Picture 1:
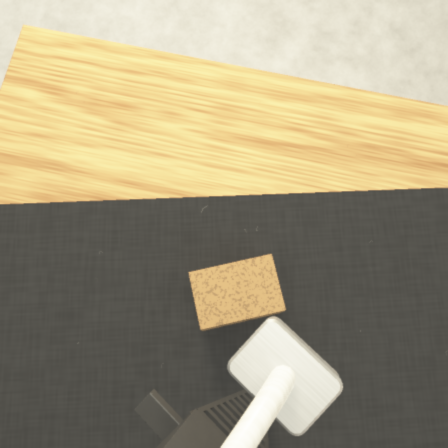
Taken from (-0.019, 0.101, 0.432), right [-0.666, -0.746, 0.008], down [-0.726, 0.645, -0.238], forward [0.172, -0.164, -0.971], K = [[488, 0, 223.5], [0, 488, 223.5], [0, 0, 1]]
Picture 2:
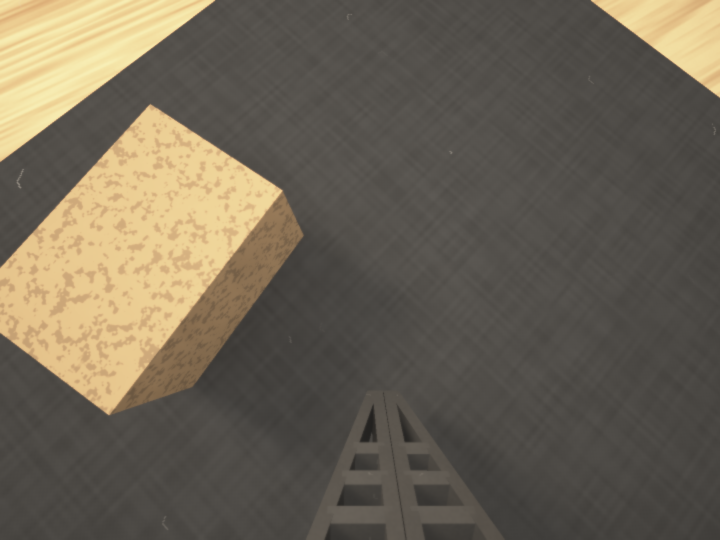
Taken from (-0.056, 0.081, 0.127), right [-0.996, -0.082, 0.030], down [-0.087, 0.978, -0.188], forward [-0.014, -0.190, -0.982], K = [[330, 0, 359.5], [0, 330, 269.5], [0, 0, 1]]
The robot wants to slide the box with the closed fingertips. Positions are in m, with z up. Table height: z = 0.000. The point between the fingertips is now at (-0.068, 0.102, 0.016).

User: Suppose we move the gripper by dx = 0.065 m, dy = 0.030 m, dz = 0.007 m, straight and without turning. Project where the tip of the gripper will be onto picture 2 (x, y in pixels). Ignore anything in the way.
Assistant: (144, 501)

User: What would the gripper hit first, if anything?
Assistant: Nothing
